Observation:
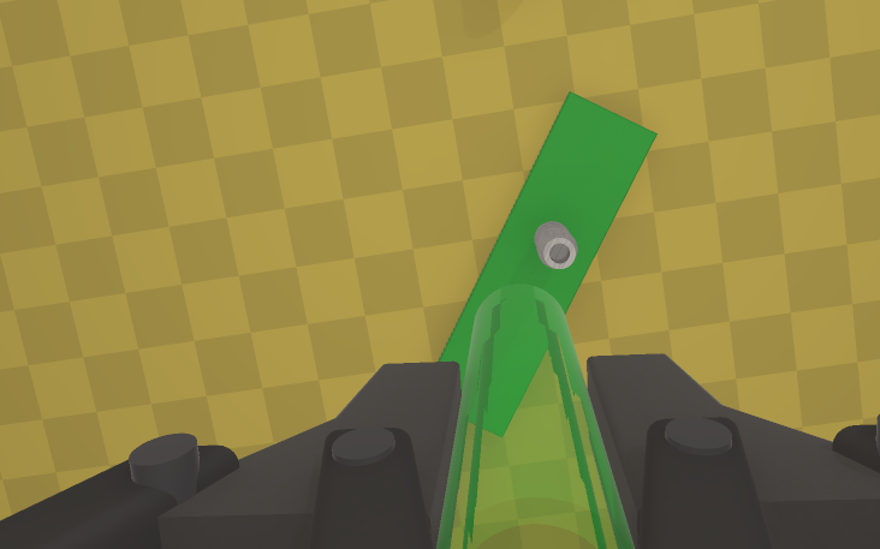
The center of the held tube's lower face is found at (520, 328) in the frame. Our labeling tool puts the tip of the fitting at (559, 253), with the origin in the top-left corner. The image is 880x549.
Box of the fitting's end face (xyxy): [543, 237, 575, 269]
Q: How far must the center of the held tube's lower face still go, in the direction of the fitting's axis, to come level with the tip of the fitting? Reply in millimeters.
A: Hard to tell from nearly end-on: probably 49 to 65 mm. A side view would help.
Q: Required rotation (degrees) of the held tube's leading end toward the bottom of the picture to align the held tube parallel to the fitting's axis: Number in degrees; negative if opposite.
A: 2
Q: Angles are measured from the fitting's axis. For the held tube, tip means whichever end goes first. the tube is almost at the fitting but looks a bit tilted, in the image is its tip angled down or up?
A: its tip is angled up.
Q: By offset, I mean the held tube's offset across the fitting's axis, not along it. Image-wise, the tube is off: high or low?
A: Low
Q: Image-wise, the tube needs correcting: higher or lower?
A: Higher
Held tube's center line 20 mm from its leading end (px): (523, 385)
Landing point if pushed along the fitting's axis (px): (514, 259)
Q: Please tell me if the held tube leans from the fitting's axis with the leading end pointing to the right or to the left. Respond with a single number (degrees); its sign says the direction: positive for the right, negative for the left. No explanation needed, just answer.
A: 0
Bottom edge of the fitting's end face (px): (559, 269)
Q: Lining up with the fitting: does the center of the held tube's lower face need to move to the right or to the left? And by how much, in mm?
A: Right, 11.1 mm
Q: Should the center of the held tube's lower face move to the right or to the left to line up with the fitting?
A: Right
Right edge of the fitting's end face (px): (575, 253)
